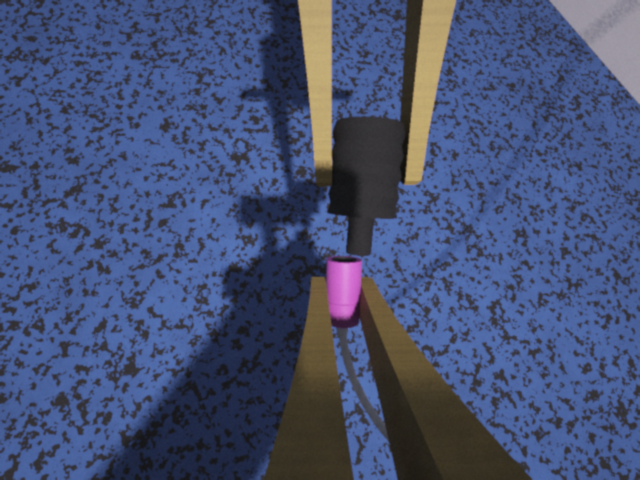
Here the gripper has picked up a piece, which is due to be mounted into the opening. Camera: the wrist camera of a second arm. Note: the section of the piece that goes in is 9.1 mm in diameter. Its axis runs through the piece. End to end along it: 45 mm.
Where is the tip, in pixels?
[358, 253]
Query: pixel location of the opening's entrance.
[344, 259]
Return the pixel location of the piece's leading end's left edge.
[346, 252]
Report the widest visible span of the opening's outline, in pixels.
26 px
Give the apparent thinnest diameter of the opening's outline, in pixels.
5 px
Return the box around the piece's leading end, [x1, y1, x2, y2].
[346, 251, 370, 256]
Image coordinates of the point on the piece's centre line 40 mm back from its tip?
[368, 138]
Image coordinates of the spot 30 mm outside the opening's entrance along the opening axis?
[346, 175]
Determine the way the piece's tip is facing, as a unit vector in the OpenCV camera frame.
[-0.07, 0.99, 0.15]
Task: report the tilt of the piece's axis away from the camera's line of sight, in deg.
79°
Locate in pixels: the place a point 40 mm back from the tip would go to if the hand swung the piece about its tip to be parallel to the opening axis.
[362, 138]
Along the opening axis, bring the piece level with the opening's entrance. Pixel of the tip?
[358, 260]
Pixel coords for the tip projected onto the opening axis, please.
[344, 252]
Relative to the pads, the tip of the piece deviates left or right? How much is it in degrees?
left, 5°
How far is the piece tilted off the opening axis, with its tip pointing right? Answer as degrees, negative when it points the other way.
-3
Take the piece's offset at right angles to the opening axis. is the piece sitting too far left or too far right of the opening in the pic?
too far right
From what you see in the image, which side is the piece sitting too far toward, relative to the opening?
The right
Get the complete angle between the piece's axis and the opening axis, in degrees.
3°
